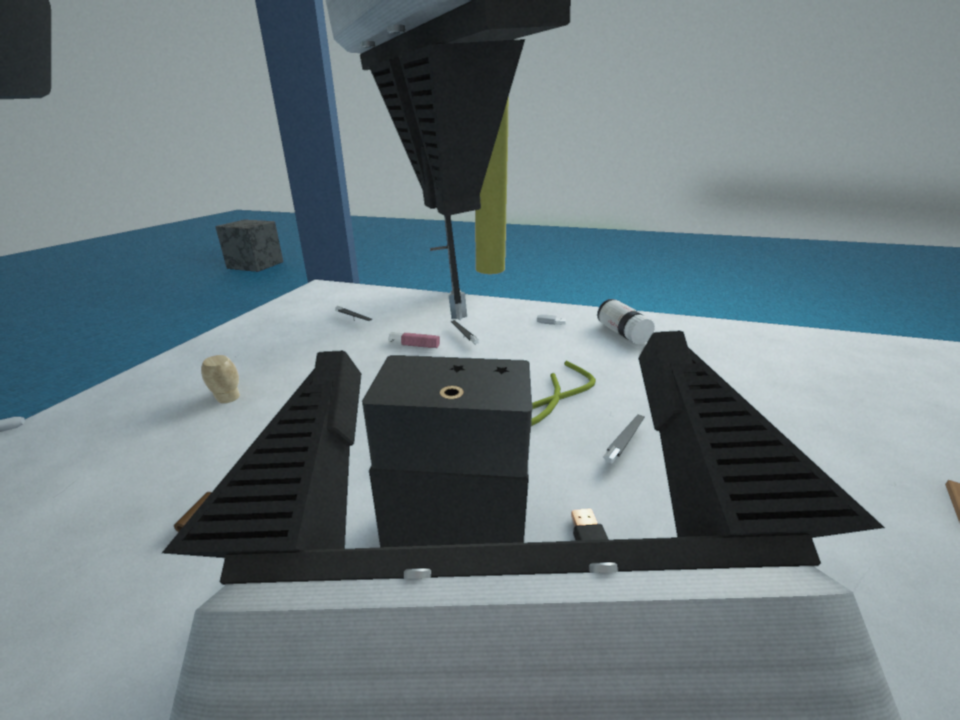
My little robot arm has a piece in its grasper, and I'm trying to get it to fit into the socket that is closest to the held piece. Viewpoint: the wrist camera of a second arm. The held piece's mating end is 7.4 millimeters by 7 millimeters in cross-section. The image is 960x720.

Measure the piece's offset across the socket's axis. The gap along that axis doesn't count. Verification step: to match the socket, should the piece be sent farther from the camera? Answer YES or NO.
YES

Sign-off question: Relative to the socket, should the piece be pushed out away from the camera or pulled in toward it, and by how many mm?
Out away from the camera, 1.6 mm

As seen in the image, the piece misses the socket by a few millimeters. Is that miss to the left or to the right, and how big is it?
To the right, 1.2 mm

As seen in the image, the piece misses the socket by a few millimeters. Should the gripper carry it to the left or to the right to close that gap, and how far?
To the left, 1.2 mm

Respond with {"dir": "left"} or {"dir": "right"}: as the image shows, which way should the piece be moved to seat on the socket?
{"dir": "left"}

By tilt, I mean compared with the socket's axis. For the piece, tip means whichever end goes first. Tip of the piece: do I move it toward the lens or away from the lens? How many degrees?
Toward the lens, 4°

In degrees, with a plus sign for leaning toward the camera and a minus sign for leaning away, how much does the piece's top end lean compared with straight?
+4°

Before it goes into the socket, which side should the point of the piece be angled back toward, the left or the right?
It should be angled back toward the left.

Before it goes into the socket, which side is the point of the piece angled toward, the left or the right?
It's angled toward the right.

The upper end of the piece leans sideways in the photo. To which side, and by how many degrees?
Left, 5°
